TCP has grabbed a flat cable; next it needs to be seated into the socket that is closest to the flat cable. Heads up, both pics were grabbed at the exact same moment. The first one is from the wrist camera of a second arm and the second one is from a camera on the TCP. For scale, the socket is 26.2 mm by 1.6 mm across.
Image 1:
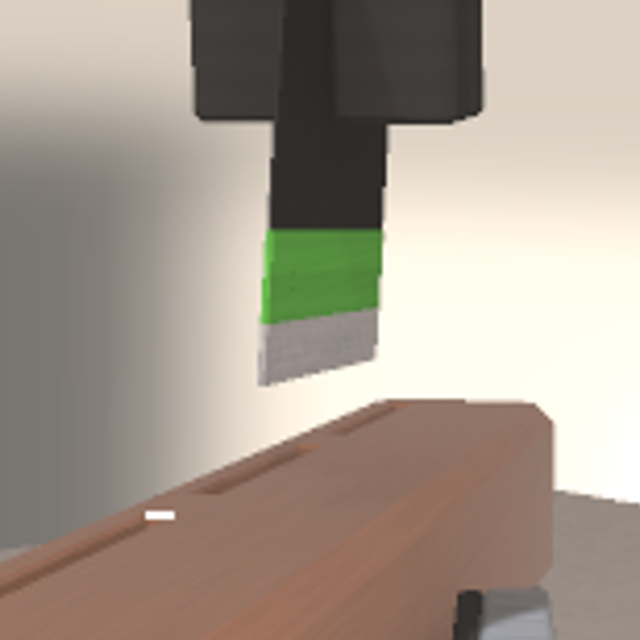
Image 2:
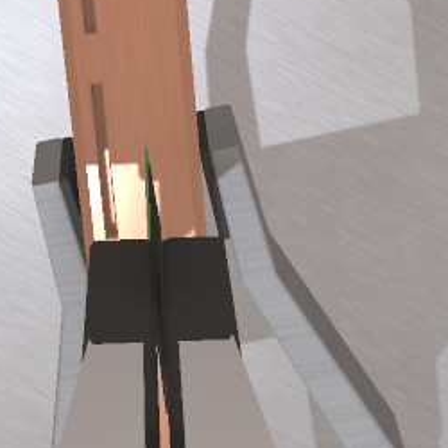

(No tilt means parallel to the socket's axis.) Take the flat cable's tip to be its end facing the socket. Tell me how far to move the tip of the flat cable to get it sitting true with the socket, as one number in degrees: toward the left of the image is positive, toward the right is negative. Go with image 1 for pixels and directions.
-3°

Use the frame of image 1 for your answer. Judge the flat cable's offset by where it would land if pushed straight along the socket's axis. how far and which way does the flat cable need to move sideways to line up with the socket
4.4 mm left

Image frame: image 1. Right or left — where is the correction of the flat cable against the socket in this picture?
Left

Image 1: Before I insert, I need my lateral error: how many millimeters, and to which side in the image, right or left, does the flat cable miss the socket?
4.4 mm, right

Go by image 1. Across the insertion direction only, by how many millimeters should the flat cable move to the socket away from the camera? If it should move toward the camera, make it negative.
+8.3 mm

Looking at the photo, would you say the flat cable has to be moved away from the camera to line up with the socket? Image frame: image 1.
Yes

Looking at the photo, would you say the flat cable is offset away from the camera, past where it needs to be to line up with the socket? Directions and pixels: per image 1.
No
